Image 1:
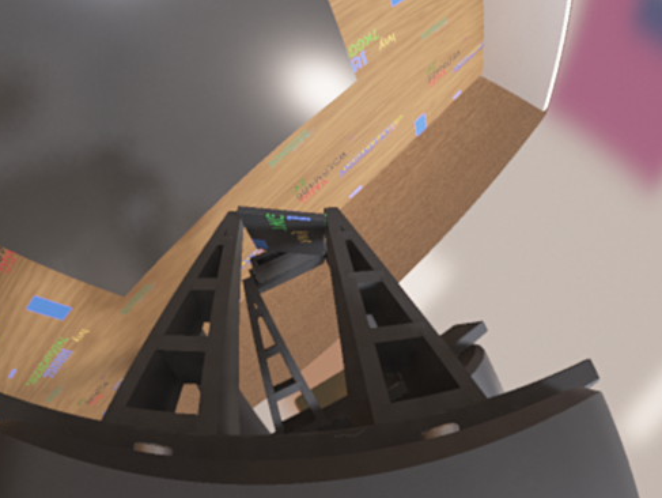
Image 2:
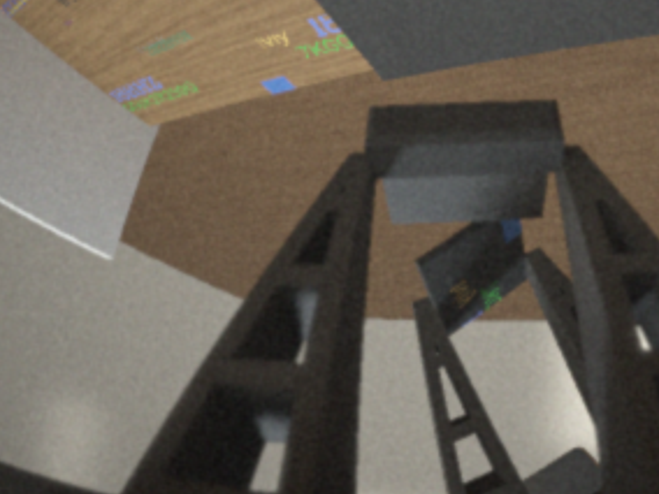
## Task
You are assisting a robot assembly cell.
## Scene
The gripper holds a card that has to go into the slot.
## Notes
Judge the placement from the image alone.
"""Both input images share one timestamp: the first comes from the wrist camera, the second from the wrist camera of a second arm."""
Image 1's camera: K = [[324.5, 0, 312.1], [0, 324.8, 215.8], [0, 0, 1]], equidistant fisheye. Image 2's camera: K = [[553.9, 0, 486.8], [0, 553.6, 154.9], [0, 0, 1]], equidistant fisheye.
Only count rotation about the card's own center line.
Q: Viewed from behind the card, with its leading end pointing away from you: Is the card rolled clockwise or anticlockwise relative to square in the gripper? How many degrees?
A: clockwise, 10.4°

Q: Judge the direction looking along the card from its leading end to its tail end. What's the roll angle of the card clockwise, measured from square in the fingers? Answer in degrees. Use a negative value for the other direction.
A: -10.4

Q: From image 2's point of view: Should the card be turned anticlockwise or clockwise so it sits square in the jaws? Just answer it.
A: clockwise
